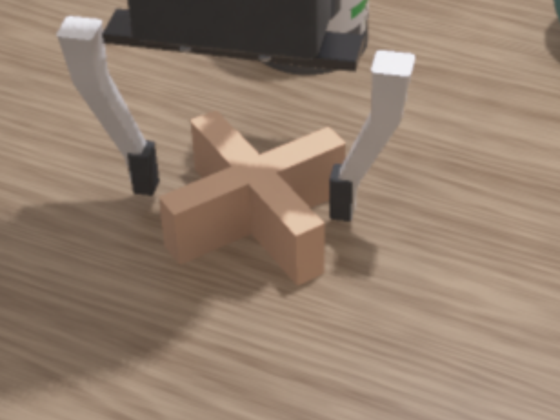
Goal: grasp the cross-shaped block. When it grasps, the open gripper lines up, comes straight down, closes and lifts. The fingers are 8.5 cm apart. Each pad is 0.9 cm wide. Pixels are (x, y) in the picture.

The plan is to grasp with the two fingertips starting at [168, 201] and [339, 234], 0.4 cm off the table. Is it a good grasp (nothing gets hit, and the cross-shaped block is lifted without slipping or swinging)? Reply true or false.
true
